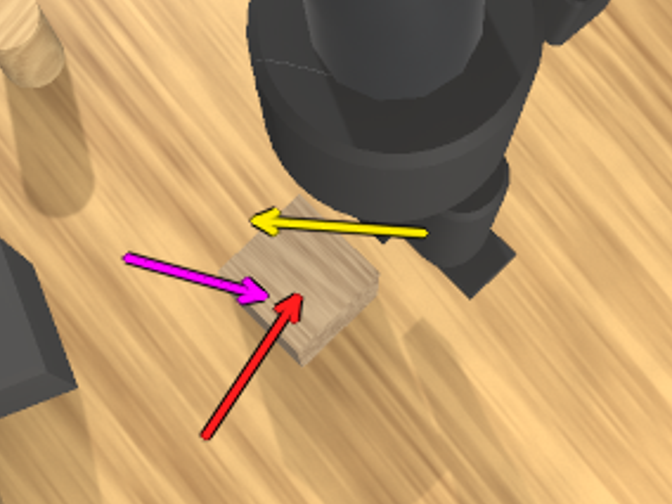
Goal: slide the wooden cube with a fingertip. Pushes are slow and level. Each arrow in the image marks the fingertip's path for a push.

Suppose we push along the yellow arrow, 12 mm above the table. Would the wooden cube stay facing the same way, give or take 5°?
No.

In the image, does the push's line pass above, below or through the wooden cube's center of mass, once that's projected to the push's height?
Above it

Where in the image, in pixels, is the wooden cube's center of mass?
(301, 284)

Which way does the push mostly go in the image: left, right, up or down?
left

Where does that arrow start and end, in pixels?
From (423, 233) to (256, 220)
